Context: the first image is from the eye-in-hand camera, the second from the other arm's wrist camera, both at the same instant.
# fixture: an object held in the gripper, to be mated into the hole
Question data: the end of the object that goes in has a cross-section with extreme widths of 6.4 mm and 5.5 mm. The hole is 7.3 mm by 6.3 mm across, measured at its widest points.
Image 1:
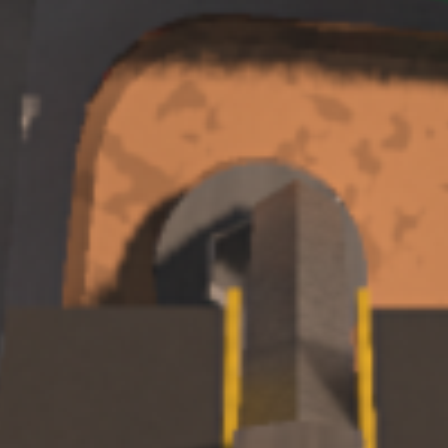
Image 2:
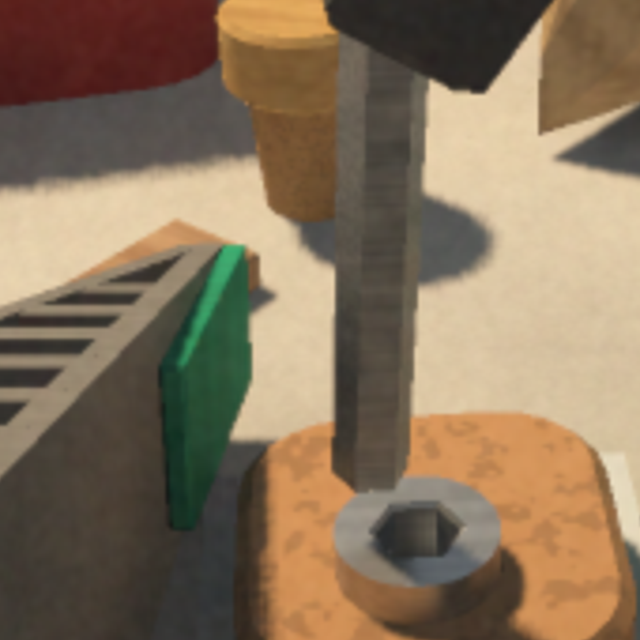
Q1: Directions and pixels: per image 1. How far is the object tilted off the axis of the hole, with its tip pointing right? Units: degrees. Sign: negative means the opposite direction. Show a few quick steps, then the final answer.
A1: Tip at (297, 228)
30 mm back along its center line: (297, 337)
If it were straight, that would be at (331, 303)
The difference has a component of 33.2 px left
At about 18.57 px/mm, that's 33.2 / 18.57 = 1.8 mm
Its tail end leans asin(1.8 / 30) = 3° that way, so its tip points right
=> +3
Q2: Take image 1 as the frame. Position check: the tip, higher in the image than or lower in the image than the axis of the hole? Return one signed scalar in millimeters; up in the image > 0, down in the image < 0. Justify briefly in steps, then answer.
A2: Tip at (297, 228), hole at (260, 273)
Gap along the axis ≈ 4.9 mm
Pushed straight in, it lands at (293, 218)
Its miss has a component of 54.9 px up in the image
Scale that way ≈ 15.76 px/mm
Offset = 54.9 / 15.76 = 3.5 mm
=> +3.5
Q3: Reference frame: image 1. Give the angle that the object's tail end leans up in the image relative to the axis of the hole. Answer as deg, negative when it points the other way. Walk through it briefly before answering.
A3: Tip at (297, 228)
30 mm back along its center line: (297, 337)
If it were straight, that would be at (331, 303)
The difference has a component of 34.3 px down in the image
At about 19.43 px/mm, that's 34.3 / 19.43 = 1.8 mm
Its tail end leans asin(1.8 / 30) = 3° that way, so its tip points up in the image
=> -3
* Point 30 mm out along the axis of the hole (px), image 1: (286, 355)
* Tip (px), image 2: (370, 472)
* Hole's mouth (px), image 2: (417, 528)
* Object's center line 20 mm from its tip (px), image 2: (376, 275)
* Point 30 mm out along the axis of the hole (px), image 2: (407, 219)
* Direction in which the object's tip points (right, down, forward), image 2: [-0.07, 0.79, 0.61]
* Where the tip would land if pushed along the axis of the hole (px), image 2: (372, 517)
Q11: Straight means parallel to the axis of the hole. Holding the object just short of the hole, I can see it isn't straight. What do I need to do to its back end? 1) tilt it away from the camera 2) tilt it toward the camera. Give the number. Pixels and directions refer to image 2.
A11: 1
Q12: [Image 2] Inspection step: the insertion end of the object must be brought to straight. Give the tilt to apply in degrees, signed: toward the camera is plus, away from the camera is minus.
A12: 3°
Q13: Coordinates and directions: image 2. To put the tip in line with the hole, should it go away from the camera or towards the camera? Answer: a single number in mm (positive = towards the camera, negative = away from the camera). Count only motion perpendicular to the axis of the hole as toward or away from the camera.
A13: +1.7
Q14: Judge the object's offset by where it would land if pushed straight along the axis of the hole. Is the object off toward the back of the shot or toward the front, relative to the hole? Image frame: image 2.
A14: Toward the back
